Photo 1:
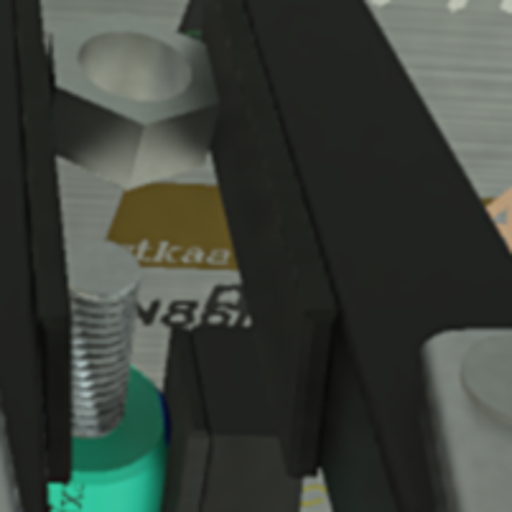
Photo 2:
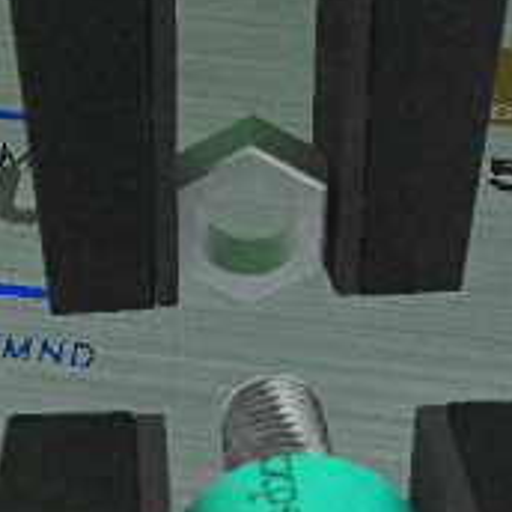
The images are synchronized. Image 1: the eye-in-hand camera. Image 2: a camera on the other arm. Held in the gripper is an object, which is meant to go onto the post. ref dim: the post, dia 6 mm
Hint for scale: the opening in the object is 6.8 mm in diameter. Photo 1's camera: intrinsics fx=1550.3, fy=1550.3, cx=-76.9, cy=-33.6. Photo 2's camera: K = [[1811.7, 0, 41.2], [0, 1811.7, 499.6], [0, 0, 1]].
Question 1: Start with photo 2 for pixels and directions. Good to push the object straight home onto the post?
Not yet. Swing the object's back end 6° left, pivoting on its leading end. Shift the object 4.7 mm away from the camera. Then push it straight on.
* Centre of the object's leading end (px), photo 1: [118, 132]
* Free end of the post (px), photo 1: [98, 266]
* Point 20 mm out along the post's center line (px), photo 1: [122, 22]
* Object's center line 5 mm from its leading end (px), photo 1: [134, 66]
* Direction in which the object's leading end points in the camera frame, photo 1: [-0.11, 0.83, 0.54]
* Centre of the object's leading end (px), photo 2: [248, 228]
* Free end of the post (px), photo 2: [271, 415]
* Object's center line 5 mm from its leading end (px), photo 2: [251, 194]
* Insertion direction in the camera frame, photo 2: [-0.02, 0.55, -0.83]
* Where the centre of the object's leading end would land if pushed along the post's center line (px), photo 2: [268, 343]
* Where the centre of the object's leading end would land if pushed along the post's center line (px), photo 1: [100, 315]
